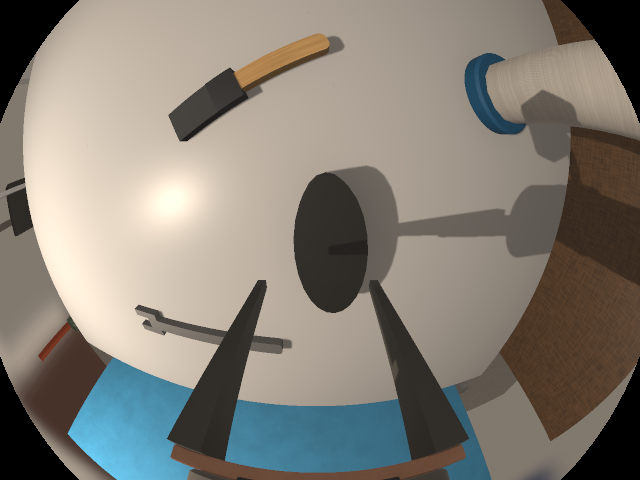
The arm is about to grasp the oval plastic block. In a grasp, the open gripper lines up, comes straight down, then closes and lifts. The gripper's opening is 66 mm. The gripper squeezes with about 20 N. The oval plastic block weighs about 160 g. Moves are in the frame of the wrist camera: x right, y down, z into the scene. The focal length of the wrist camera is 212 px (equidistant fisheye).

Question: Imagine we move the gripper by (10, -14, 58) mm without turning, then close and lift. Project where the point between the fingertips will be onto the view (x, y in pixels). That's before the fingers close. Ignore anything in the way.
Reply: (330, 255)

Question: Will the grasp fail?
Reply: No.

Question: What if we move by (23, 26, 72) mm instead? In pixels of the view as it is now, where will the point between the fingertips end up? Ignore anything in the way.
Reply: (342, 295)

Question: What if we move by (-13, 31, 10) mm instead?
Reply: (300, 323)
